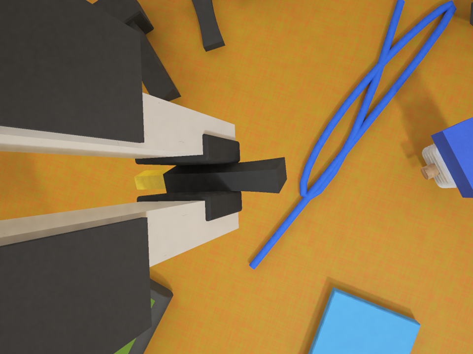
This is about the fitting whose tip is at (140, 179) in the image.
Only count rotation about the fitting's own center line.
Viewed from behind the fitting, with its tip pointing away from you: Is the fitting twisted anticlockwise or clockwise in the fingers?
Anticlockwise
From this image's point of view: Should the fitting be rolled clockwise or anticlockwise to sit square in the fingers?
Clockwise
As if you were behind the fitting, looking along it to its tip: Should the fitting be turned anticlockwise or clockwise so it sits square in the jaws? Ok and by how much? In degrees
Clockwise, 18°
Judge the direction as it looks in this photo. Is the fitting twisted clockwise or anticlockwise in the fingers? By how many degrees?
Anticlockwise, 18°
